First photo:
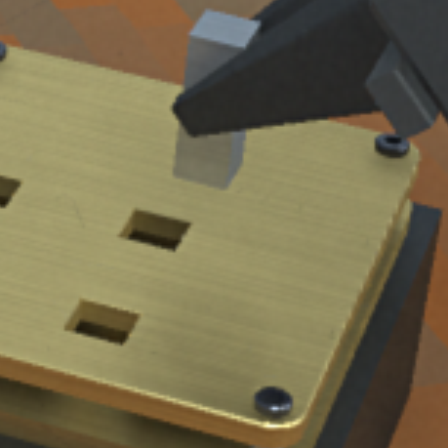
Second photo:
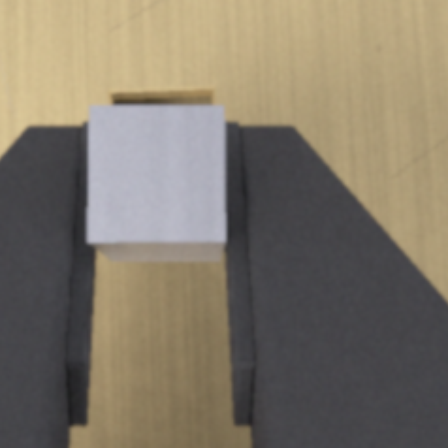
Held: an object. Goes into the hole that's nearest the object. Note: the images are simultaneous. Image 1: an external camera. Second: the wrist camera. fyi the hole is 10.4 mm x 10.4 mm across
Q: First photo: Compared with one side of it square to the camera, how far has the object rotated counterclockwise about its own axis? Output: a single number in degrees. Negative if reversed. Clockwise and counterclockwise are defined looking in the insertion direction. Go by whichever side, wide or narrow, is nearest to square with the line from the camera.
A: -14
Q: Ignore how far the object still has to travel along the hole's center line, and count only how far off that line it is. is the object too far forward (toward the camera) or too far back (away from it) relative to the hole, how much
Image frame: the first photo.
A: too far forward, 1.6 mm
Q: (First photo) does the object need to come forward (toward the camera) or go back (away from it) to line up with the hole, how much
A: back, 1.6 mm
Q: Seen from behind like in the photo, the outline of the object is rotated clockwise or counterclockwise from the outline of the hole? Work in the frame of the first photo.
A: clockwise
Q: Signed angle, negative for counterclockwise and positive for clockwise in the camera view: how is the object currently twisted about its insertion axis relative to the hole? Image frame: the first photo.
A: 2°
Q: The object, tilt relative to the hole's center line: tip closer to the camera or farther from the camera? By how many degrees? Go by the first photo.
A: 1° farther
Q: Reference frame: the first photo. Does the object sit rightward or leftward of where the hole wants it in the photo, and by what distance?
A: Rightward, 7.8 mm
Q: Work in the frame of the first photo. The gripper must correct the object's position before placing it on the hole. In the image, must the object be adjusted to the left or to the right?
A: To the left
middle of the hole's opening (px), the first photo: (155, 229)
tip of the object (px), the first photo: (207, 170)
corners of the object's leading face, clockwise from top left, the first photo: (189, 150), (242, 164), (225, 191), (172, 177)
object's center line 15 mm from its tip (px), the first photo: (216, 97)
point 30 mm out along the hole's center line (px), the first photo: (172, 84)
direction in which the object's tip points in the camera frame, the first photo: [-0.02, 0.87, 0.50]
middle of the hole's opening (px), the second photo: (163, 140)
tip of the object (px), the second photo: (166, 207)
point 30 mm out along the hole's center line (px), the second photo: (161, 93)
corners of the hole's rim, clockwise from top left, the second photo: (111, 92), (212, 88), (216, 190), (114, 193)
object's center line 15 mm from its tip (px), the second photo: (161, 191)
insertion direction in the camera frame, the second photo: [0.01, 0.22, 0.98]
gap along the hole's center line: 14.5 mm
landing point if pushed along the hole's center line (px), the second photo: (166, 219)
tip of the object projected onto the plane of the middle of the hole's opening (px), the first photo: (198, 239)
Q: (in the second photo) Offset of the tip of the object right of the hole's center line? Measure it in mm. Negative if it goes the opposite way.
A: 0.3
